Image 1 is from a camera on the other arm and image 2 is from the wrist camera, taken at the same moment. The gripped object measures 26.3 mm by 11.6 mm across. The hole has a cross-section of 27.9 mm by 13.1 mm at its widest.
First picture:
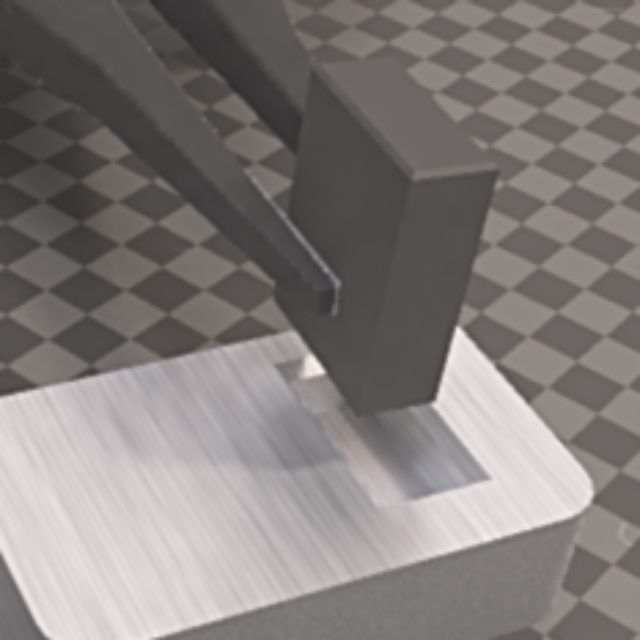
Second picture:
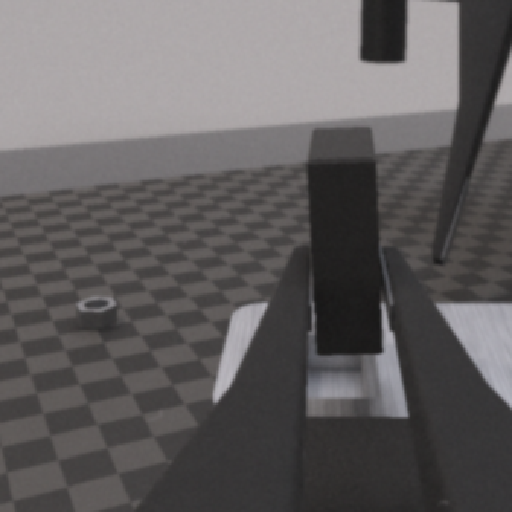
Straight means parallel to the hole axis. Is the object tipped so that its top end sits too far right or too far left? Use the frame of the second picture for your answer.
left
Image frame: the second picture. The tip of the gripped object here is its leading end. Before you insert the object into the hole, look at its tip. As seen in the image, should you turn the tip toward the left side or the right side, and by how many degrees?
The left side, 3 degrees
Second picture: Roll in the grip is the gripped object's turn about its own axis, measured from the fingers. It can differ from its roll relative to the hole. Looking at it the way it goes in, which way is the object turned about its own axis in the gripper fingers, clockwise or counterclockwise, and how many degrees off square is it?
2° clockwise
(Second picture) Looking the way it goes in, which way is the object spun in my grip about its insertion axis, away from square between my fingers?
Clockwise
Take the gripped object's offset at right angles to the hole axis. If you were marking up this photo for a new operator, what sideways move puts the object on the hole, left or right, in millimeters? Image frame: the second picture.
Left, 3.4 mm
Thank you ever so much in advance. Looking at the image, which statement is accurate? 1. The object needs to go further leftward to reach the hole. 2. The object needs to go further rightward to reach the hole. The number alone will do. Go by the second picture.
1
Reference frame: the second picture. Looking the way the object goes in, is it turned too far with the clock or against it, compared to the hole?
With it
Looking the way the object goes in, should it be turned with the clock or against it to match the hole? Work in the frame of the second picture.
Against it
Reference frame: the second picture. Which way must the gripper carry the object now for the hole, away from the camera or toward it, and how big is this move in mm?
Away from the camera, 4.8 mm.
